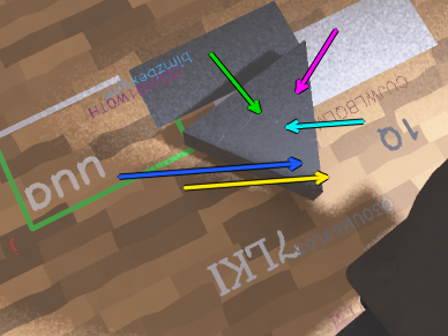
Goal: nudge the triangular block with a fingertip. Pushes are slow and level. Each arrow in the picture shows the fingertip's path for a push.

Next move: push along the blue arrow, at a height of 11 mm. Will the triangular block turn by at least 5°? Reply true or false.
true
